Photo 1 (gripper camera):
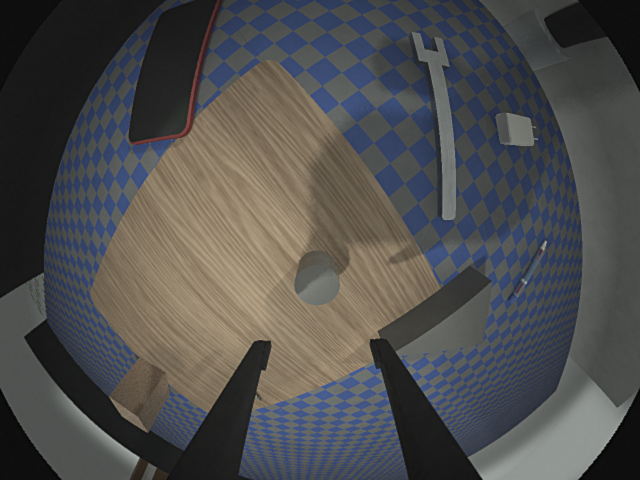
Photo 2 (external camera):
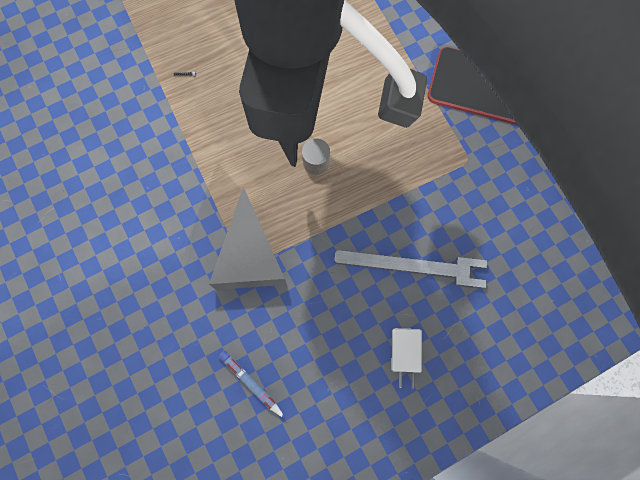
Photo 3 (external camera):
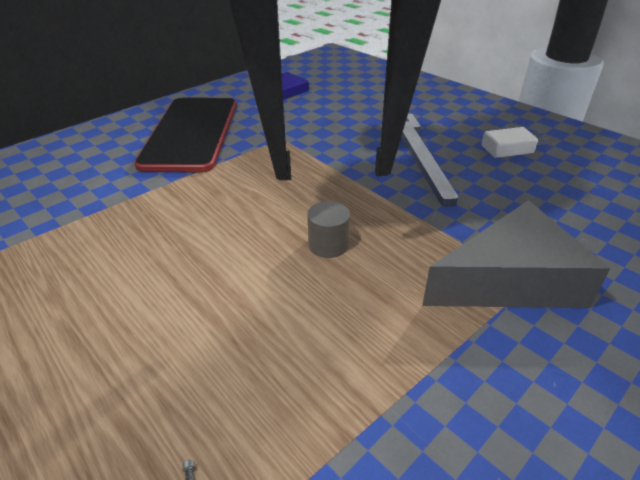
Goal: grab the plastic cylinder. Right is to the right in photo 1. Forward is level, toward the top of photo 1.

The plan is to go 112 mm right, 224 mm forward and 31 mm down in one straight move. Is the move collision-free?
Yes
